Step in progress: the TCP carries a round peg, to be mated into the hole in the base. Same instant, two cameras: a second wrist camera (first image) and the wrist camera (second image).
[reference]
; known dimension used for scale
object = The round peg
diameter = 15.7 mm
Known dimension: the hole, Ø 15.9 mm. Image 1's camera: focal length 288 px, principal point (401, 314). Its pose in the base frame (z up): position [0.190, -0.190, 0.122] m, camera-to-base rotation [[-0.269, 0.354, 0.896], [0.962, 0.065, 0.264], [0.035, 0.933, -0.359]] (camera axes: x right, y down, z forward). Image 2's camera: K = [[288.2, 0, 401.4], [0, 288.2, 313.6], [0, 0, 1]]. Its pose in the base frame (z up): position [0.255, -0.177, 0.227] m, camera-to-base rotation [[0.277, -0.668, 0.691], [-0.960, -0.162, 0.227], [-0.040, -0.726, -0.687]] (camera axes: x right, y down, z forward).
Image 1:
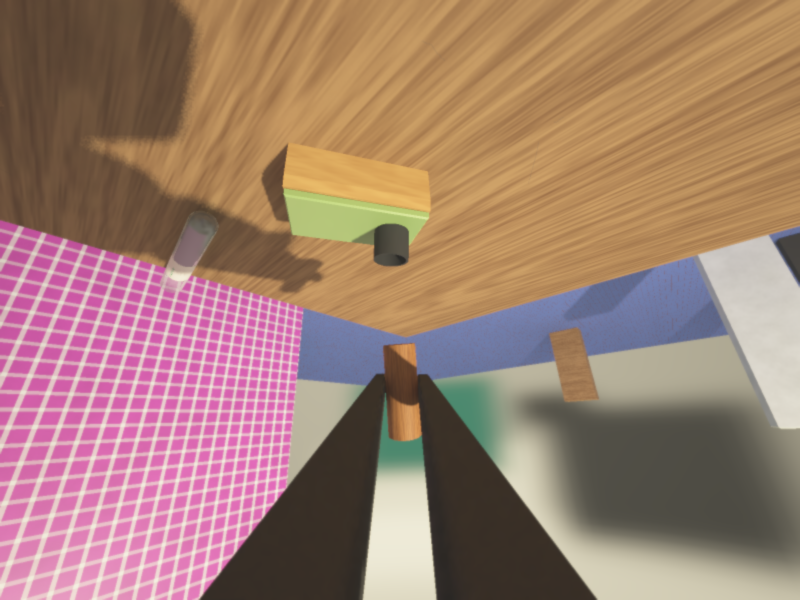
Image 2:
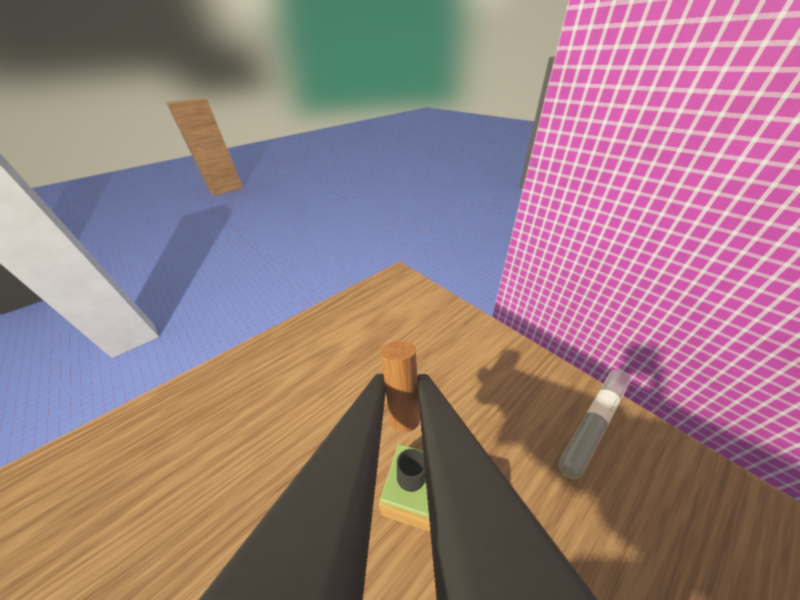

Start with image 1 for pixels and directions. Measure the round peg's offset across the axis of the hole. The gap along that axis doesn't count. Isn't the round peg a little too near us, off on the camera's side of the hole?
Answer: Yes

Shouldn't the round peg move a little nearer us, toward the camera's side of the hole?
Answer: No

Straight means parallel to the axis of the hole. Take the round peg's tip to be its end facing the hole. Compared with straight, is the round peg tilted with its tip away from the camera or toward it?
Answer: It's tilted with its tip toward the camera.

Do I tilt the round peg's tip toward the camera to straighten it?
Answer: No.

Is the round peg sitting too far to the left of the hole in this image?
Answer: No

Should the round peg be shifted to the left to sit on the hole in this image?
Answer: Yes
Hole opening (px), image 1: (391, 260)
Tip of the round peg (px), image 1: (398, 344)
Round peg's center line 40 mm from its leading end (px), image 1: (404, 428)
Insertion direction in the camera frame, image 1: [0.01, -0.98, 0.20]
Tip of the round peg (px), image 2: (404, 420)
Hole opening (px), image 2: (411, 462)
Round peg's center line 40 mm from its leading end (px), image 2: (398, 355)
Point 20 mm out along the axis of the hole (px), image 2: (412, 443)
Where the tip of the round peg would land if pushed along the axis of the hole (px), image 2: (403, 466)
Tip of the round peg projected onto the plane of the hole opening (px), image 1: (400, 258)
